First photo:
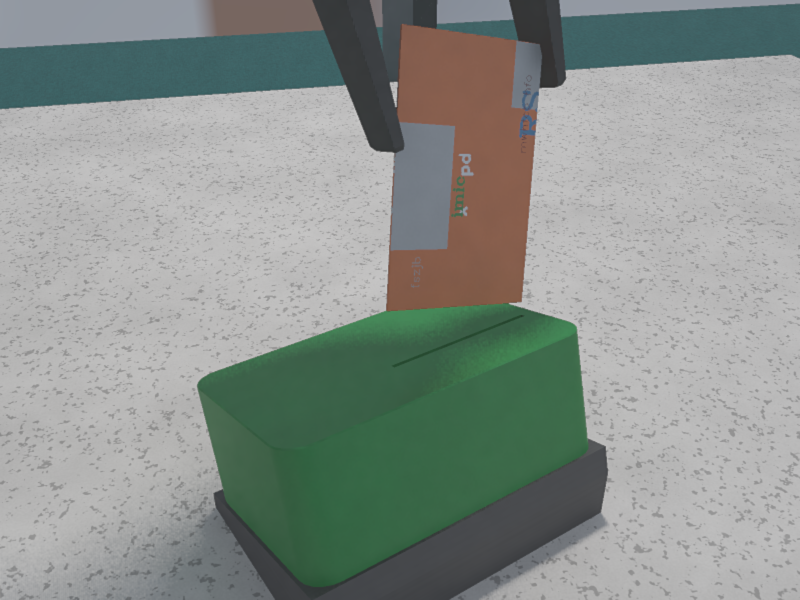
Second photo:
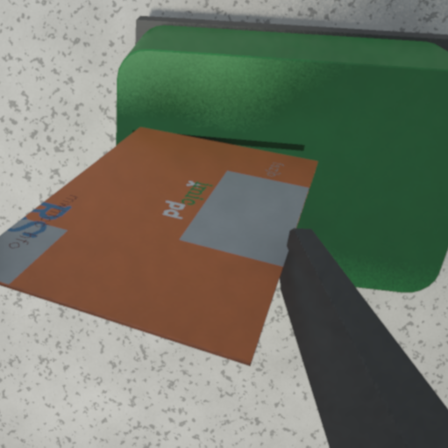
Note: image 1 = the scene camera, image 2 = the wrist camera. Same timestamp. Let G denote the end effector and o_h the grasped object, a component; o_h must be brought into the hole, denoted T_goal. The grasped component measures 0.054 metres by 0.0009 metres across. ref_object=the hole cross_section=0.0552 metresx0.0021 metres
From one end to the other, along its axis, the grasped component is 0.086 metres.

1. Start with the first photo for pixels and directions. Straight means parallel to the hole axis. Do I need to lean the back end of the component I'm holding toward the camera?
Yes.
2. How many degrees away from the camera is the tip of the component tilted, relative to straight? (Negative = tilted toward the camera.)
-8°
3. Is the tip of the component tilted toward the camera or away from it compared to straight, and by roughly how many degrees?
Toward the camera, 8°
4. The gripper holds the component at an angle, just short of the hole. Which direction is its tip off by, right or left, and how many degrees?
Left, 12 degrees
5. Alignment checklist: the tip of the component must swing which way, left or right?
right
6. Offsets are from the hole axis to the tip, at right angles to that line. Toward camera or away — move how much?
4.5 mm away from the camera.
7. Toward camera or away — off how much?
4.5 mm toward the camera.
